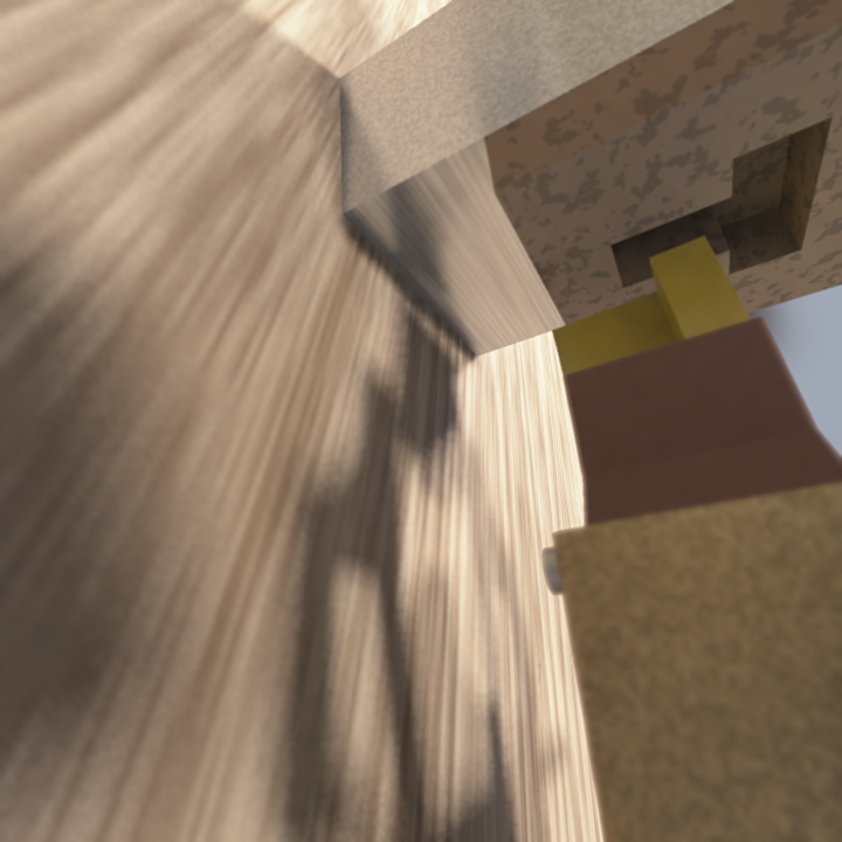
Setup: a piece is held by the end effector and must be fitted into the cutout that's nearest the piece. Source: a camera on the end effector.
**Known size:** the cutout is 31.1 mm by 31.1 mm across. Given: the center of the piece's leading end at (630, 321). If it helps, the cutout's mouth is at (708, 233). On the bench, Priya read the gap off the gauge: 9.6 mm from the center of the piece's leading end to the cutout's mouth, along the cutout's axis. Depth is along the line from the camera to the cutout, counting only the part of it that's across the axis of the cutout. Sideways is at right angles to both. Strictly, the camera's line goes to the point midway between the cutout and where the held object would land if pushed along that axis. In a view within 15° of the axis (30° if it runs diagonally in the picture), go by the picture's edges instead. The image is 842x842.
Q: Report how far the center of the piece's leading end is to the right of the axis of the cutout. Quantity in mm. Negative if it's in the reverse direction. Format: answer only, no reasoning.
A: -16.3

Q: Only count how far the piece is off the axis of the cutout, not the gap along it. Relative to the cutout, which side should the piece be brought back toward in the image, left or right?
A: Right

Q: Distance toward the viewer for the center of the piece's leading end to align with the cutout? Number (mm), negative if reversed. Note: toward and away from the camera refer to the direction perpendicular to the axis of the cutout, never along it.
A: +2.7

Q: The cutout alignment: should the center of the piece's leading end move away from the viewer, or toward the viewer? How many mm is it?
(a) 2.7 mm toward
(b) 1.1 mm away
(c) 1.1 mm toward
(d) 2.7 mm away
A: a

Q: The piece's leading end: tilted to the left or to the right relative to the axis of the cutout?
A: left

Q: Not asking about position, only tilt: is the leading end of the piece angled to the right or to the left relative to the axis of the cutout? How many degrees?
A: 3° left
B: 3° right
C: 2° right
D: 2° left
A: A

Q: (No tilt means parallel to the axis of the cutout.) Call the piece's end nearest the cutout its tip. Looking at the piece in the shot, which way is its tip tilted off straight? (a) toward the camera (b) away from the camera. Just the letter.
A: b

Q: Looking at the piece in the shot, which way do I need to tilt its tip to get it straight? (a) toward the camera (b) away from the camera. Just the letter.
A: a
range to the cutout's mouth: 10.6 cm
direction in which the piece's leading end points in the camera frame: [-0.03, -0.83, 0.55]
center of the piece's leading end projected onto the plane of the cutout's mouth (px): (618, 280)
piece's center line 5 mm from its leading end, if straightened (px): (637, 343)
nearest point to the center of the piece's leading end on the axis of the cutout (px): (726, 277)
